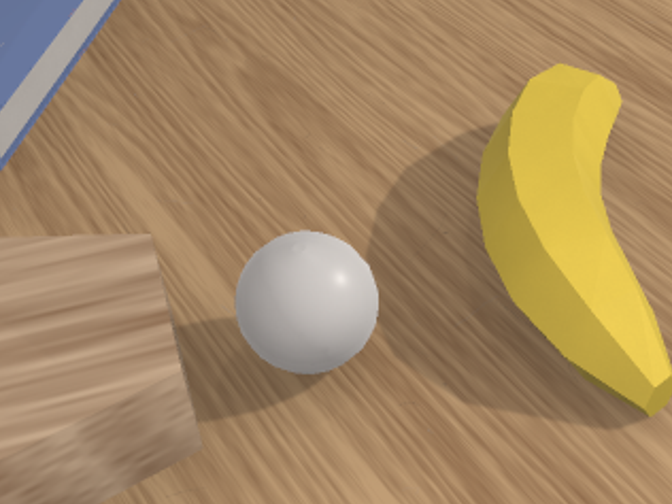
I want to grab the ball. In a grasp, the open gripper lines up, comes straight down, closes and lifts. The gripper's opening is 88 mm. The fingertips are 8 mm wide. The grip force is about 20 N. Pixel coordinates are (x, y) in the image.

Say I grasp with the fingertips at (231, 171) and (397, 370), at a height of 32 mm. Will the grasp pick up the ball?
No.
